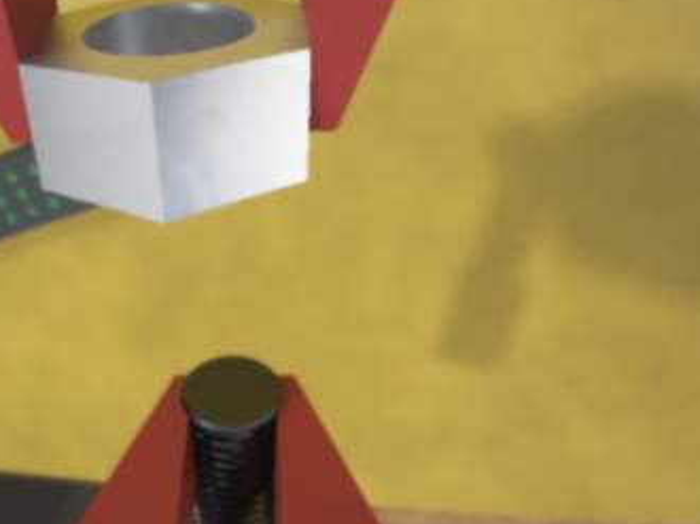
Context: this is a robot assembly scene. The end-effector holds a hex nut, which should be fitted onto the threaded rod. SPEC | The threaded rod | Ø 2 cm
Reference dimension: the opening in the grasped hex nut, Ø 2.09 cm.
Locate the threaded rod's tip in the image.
[231, 389]
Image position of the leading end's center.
[178, 148]
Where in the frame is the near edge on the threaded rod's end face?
[234, 427]
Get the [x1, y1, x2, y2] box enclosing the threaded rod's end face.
[183, 355, 280, 426]
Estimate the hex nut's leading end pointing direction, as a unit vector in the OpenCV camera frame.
[0.01, 0.65, 0.76]
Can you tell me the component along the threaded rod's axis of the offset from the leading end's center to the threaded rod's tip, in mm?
53.8 mm
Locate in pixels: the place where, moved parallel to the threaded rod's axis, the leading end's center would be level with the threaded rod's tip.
[199, 417]
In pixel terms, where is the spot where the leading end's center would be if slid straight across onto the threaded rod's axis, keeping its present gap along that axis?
[223, 124]
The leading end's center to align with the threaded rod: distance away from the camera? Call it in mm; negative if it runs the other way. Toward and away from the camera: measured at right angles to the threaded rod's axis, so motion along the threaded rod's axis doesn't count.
6.3
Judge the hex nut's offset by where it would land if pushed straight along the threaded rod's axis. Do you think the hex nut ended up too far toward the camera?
Yes
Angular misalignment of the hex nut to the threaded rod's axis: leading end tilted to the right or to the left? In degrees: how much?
right, 1°
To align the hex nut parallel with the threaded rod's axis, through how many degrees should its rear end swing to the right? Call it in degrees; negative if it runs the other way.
1
